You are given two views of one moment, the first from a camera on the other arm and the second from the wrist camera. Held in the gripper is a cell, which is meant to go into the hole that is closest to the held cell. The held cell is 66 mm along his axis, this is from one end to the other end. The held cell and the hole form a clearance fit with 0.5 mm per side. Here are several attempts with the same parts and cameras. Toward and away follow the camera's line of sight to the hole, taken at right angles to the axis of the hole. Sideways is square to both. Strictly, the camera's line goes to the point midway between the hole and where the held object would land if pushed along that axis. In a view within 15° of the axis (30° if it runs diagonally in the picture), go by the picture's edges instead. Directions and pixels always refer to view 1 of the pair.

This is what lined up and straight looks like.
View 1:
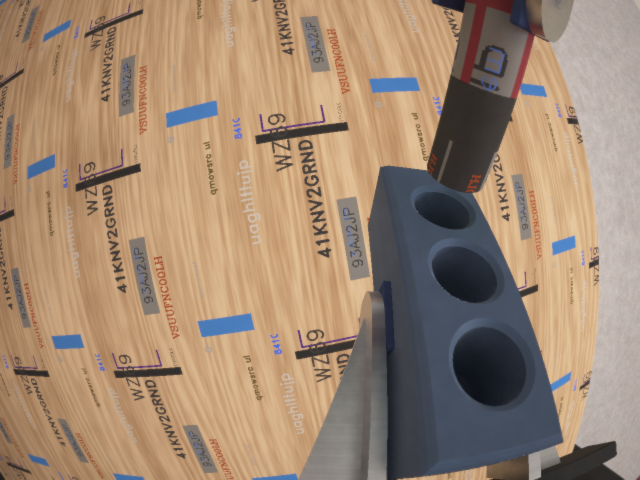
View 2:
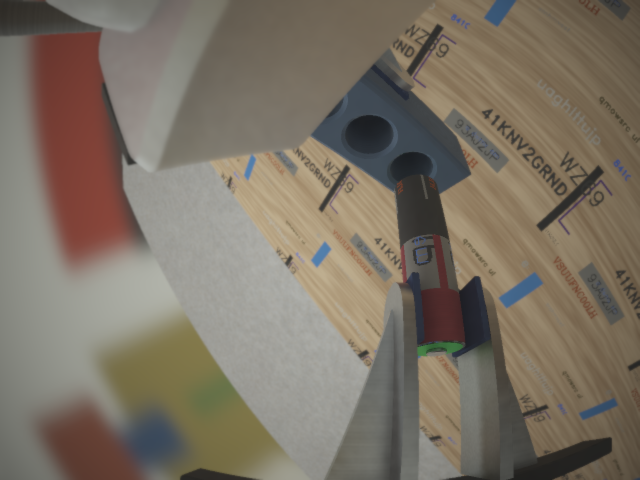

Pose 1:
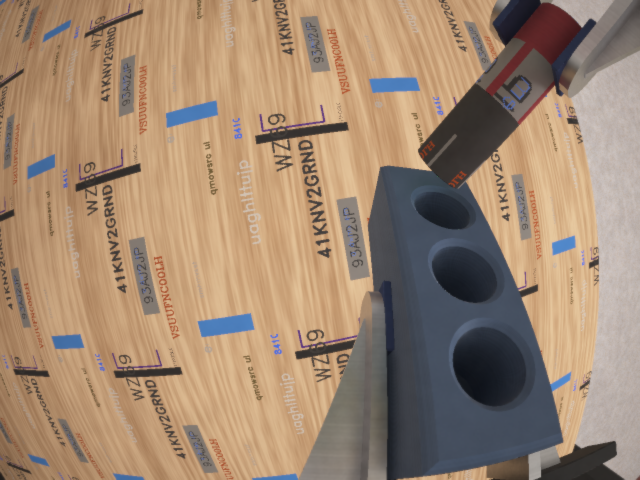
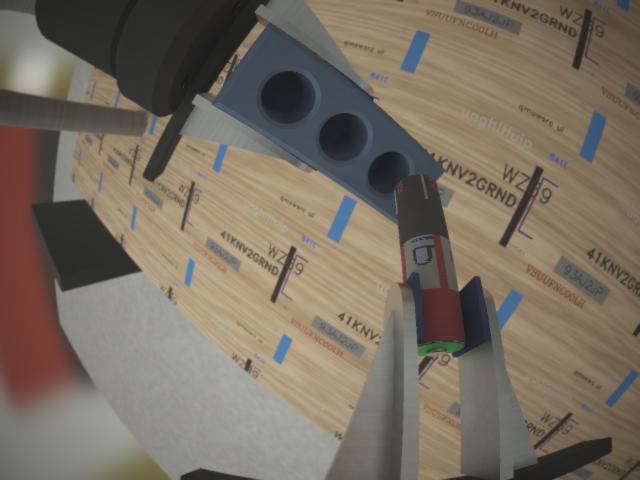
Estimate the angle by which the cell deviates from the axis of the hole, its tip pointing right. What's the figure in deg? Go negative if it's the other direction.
-24

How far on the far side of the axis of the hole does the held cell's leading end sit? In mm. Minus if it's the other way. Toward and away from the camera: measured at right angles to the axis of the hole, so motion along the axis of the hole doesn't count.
7
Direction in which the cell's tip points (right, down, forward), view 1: [-0.50, 0.61, 0.62]
